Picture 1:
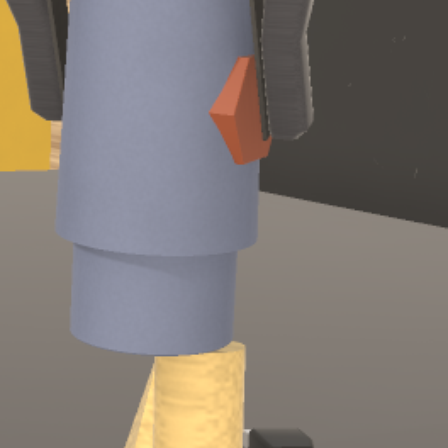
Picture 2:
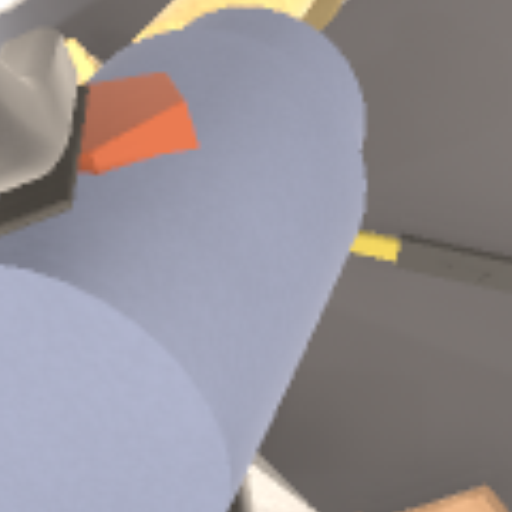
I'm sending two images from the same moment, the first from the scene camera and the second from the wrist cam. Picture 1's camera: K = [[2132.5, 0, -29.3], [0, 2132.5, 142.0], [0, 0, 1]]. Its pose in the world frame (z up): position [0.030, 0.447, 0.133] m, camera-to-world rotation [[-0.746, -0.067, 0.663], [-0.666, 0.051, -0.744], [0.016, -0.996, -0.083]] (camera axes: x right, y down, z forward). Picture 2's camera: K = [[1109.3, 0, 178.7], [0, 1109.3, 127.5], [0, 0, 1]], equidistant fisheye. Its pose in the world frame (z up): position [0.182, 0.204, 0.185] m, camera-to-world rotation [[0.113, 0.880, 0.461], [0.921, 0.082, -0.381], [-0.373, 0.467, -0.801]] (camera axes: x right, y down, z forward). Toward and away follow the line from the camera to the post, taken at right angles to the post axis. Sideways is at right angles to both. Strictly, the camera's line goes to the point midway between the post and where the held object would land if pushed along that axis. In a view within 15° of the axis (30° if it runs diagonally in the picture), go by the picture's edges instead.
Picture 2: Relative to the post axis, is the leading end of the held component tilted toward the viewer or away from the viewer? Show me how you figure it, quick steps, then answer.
Leading end at (255, 111)
50 mm back along its center line: (97, 344)
If it were straight, that would be at (72, 372)
The difference has a component of 35.4 px toward the viewer
At about 7.56 px/mm, that's 35.4 / 7.56 = 4.7 mm
Its tail end leans asin(4.7 / 50) = 5° that way, so its leading end points away from the viewer
Final answer: Away
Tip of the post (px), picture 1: (200, 345)
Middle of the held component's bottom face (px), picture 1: (151, 334)
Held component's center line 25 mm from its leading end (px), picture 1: (157, 189)
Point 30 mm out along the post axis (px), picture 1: (204, 171)
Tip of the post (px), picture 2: (183, 76)
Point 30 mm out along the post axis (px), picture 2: (77, 199)
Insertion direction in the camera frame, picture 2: [0.37, -0.47, 0.80]
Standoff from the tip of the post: 2.7 mm
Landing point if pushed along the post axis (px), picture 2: (262, 101)
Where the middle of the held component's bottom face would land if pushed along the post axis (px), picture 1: (150, 350)
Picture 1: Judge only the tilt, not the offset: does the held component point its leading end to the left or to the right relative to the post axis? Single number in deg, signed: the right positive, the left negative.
-1
